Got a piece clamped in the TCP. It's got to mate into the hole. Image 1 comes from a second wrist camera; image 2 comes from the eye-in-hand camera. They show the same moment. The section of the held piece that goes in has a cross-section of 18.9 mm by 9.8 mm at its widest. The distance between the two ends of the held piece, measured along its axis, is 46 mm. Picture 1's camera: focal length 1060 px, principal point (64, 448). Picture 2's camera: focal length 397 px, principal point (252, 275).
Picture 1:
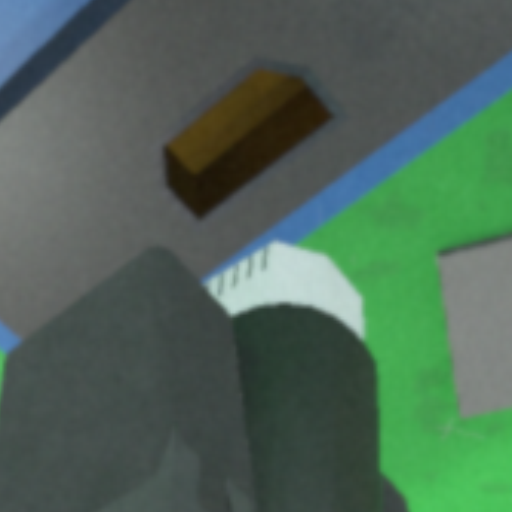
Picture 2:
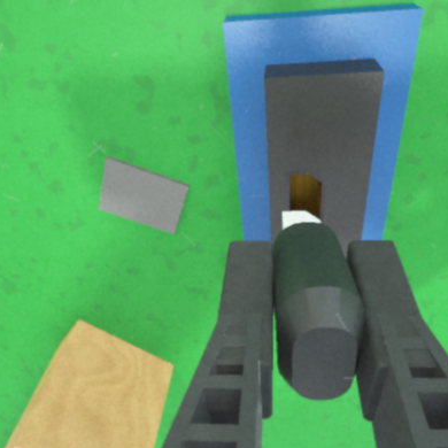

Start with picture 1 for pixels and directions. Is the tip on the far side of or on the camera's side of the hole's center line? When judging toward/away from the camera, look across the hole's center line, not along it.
Far side

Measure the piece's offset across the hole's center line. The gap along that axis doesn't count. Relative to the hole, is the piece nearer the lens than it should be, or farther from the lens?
Farther

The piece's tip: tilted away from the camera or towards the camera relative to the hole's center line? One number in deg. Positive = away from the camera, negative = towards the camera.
-2.4

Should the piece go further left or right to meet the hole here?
right

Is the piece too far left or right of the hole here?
left

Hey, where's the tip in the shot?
(247, 309)

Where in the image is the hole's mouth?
(237, 140)

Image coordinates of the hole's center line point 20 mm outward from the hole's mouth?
(252, 227)

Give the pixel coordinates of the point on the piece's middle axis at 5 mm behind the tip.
(243, 341)

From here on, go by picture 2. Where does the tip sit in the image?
(300, 244)

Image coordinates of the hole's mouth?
(305, 201)

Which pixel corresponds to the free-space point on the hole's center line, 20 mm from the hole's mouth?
(308, 237)

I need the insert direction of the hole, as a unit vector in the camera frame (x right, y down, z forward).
[0.05, -0.65, 0.76]

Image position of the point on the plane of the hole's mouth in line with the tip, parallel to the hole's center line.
(296, 192)

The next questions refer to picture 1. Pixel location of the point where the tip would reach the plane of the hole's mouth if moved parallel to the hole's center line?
(227, 176)

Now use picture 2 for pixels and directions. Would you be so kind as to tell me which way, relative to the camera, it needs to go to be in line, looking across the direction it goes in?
Away from the camera

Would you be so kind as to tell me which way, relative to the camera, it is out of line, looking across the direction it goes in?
Toward the camera
